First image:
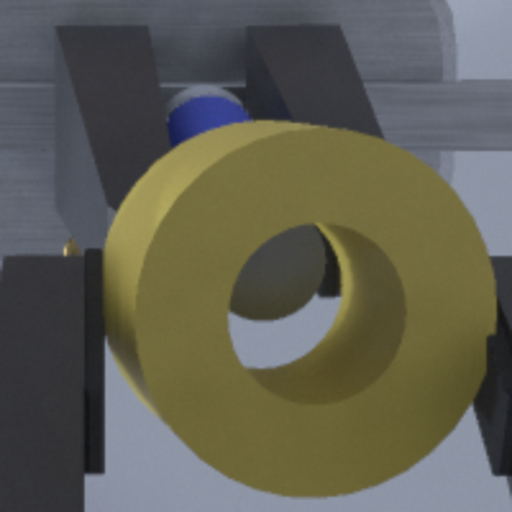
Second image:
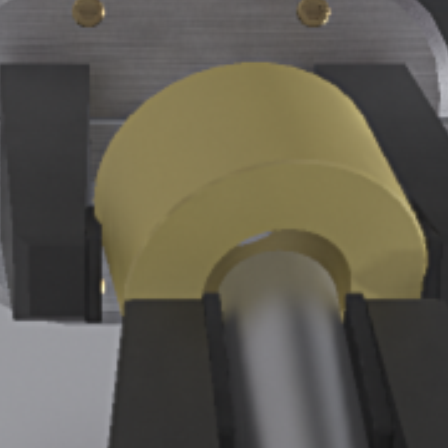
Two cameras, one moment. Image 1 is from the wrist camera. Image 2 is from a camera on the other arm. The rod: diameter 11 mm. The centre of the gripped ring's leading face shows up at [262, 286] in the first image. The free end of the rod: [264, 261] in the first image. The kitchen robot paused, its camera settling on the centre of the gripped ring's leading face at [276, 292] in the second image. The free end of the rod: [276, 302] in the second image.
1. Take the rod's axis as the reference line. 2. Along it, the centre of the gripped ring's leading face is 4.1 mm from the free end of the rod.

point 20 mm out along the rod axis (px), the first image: [286, 310]
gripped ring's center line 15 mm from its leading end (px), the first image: [308, 309]
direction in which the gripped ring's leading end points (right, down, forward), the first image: [-0.13, -0.06, 0.99]
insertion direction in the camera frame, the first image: [0.02, -0.14, 0.99]
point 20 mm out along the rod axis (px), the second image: [259, 195]
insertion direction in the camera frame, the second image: [0.00, 0.50, -0.86]
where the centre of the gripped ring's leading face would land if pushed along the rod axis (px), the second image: [280, 316]
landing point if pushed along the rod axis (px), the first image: [258, 277]
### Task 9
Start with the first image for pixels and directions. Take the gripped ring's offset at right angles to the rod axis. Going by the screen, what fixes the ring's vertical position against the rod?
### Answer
Bring it higher
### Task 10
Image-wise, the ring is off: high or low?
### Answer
Low
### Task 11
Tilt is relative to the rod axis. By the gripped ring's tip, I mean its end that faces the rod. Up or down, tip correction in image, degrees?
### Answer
Up 5°
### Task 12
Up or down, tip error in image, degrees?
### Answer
Down 5°
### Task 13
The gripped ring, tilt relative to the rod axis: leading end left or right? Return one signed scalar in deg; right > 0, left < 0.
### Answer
-9
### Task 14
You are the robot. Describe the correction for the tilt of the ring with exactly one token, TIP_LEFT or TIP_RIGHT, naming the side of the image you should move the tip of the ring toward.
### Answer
TIP_RIGHT
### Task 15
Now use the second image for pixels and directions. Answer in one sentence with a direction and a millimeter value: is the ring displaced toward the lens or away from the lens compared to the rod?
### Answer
It is displaced 1.5 mm away from the lens.
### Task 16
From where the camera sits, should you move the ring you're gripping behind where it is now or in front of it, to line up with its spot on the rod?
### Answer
In front
